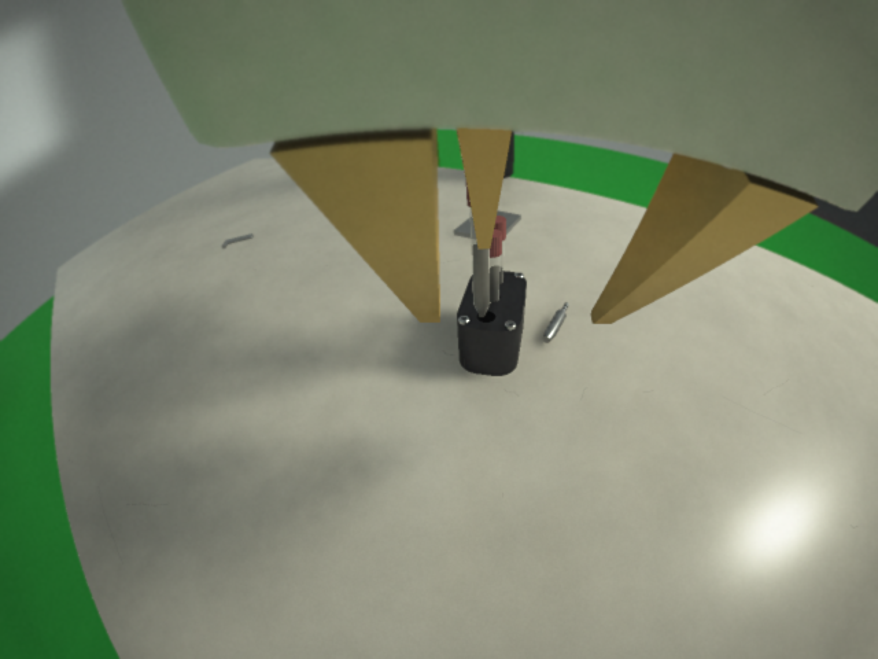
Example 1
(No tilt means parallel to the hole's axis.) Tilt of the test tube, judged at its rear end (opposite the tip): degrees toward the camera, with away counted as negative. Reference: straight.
-5°
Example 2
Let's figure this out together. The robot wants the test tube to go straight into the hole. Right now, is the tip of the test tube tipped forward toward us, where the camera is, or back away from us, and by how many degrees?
Forward toward us, 5 degrees.
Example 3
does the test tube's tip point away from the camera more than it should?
no
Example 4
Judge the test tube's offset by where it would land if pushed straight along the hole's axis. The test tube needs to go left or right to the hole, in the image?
Right
